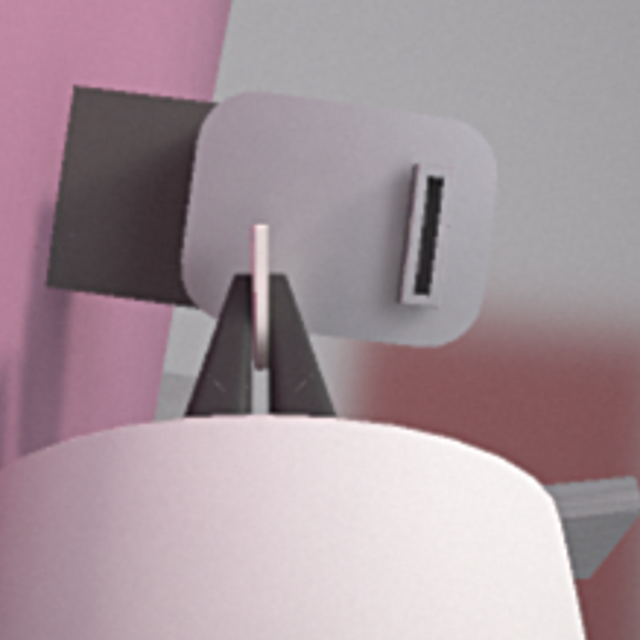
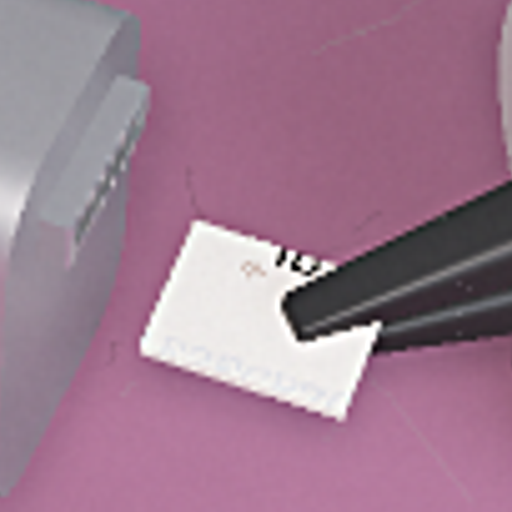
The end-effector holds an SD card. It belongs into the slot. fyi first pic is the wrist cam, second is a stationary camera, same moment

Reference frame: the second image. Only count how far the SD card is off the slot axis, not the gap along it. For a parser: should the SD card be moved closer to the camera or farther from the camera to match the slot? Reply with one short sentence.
It should be moved closer to the camera.

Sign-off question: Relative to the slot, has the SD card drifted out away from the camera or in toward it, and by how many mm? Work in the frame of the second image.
Out away from the camera, 36.5 mm

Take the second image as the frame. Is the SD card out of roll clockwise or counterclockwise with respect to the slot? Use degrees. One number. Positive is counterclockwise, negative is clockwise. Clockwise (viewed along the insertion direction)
8

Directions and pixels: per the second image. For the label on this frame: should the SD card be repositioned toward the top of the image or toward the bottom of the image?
Top

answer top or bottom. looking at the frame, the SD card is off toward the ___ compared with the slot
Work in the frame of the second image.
bottom

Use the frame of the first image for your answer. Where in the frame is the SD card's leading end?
[255, 284]

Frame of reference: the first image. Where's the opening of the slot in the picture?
[429, 235]

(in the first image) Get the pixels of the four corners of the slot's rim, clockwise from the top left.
[427, 175], [444, 177], [430, 296], [412, 294]

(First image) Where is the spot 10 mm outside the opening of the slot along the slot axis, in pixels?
[440, 235]

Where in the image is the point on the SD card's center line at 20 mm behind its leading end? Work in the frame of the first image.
[258, 292]

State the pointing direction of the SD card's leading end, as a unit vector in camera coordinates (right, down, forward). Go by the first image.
[-0.04, 0.05, 1.00]

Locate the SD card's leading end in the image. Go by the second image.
[167, 286]

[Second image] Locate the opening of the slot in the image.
[109, 176]

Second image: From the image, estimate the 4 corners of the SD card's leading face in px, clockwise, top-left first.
[194, 220], [194, 228], [138, 353], [138, 345]

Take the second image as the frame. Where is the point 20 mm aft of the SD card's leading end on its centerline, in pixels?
[292, 326]

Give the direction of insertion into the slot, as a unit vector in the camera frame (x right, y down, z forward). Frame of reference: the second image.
[-0.92, -0.27, 0.28]

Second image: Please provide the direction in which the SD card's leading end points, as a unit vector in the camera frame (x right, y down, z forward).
[-0.93, -0.25, 0.28]

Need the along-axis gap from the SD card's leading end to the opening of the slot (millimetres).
5.7

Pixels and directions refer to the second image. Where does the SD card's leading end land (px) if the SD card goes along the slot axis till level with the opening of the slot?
[132, 274]

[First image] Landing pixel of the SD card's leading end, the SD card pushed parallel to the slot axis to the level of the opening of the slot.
[254, 282]

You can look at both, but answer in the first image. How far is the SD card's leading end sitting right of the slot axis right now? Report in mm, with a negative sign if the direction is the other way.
-37.3
